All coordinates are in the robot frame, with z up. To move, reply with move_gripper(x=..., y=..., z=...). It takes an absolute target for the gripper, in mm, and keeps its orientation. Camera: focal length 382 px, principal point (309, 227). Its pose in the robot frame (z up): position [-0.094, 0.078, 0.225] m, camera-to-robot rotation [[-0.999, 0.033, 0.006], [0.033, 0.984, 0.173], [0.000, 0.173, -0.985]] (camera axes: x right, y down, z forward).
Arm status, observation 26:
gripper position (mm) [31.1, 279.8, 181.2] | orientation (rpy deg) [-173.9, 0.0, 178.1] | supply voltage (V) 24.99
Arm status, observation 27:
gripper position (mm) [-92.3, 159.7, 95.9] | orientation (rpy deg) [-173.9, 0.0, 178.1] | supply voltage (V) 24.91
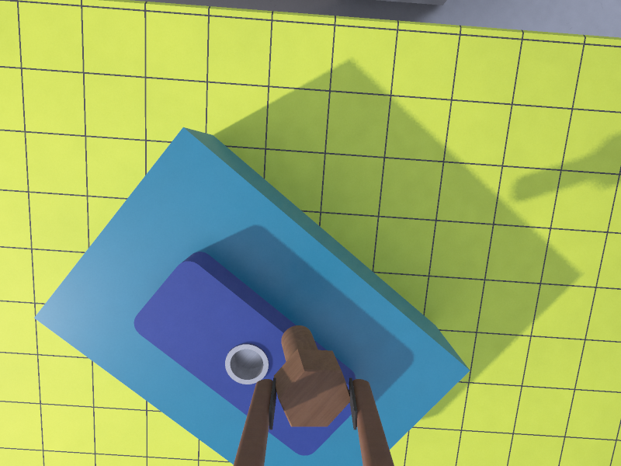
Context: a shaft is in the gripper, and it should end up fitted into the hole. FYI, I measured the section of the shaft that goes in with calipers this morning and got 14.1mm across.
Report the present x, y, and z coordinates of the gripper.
[-92.3, 159.7, 95.9]
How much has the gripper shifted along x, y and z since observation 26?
[-123.4, -120.1, -85.3]
